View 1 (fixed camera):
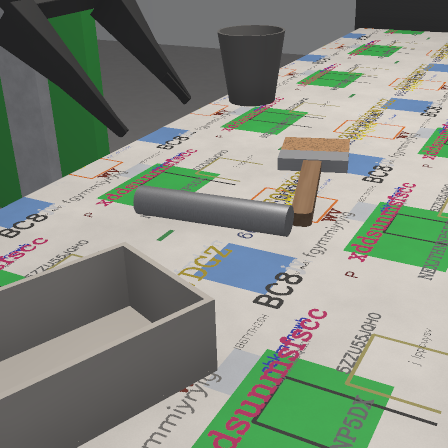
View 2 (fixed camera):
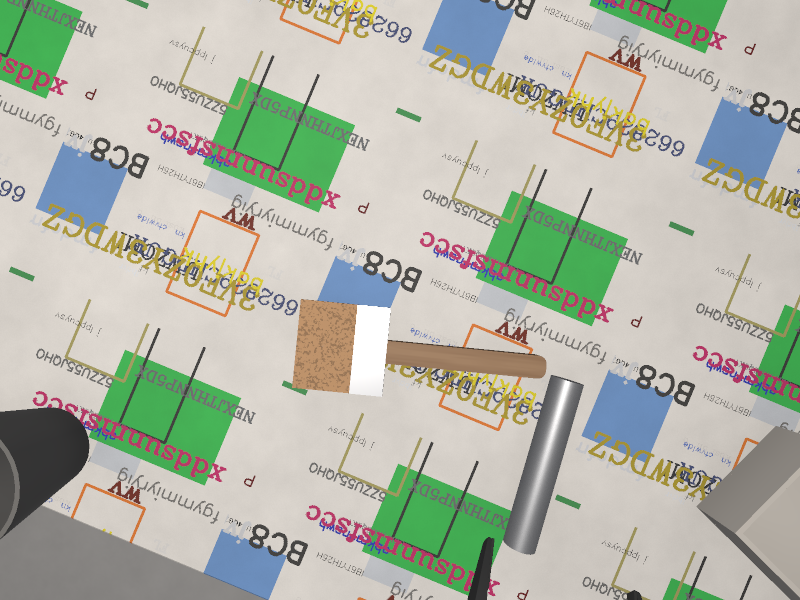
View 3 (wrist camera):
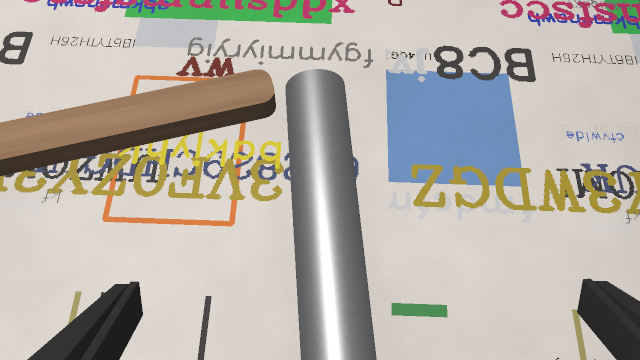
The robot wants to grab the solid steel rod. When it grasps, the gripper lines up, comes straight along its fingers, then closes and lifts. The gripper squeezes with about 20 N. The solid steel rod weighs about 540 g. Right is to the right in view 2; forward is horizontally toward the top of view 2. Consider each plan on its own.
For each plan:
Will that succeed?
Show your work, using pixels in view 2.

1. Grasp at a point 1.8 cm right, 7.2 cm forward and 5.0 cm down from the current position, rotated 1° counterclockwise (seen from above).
Open fingertips: (503, 412) and (624, 452)
Their height above the table: 4.0 cm
Way in: clear.
Between the pads: nothing. They close 1.6 cm short of it.
Answer: No.

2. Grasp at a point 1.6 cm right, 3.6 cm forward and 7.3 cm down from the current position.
Open fingertips: (496, 450) and (608, 491)
Their height above the table: 1.7 cm
Way in: clear.
The fingers overlap it by 1.6 cm from their tips.
Width at the pads: 2.5 cm
Once gripped, the pads press on it about 10° from head-on.
Weight: about 540 g
Center of mass: (543, 462)
The pads can hold that.
Answer: Yes.
